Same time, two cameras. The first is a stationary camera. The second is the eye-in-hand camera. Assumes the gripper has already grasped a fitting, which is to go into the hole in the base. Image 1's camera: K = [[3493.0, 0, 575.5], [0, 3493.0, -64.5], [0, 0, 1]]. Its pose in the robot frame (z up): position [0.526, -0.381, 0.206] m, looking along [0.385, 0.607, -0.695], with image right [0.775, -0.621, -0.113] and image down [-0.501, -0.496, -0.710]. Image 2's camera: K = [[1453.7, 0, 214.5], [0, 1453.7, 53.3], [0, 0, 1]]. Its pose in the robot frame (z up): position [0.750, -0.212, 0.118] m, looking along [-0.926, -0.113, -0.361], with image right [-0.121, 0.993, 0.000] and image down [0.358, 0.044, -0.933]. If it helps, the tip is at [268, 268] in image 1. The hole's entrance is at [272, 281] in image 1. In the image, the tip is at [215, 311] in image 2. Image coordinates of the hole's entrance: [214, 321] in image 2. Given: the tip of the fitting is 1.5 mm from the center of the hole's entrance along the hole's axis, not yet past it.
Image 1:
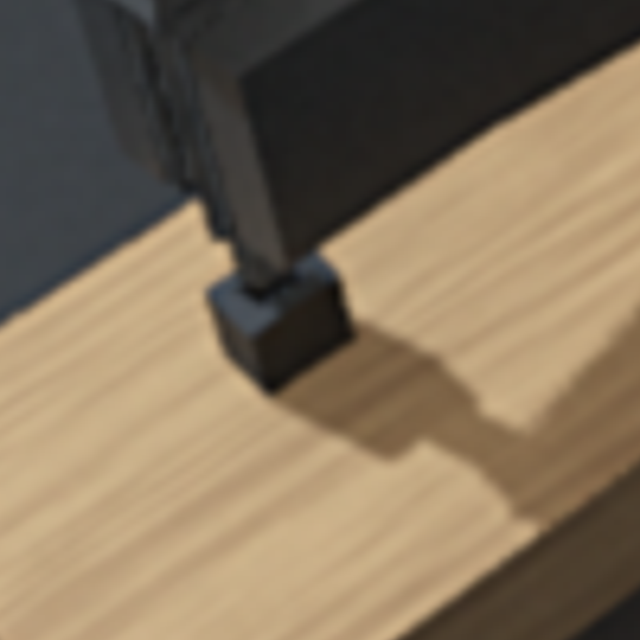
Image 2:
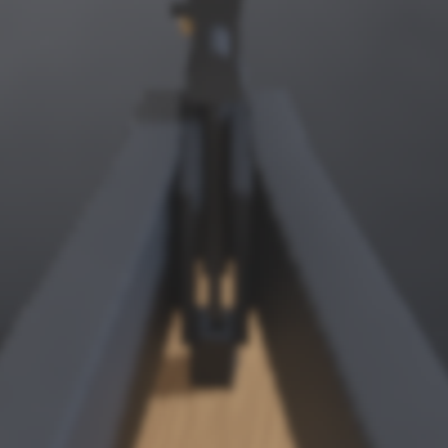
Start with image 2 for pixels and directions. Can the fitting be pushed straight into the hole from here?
Not yet. Turn the fitting 7 degrees clockwise, as seen from its back end. Then slide it straight in.
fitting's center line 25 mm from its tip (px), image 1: [201, 20]
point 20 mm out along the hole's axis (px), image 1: [220, 87]
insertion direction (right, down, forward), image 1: [0.11, 0.71, 0.70]
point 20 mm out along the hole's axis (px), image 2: [214, 179]
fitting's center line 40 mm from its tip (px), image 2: [215, 12]
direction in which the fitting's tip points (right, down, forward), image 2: [0.00, 0.93, 0.36]
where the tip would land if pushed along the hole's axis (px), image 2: [215, 321]
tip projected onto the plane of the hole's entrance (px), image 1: [272, 281]
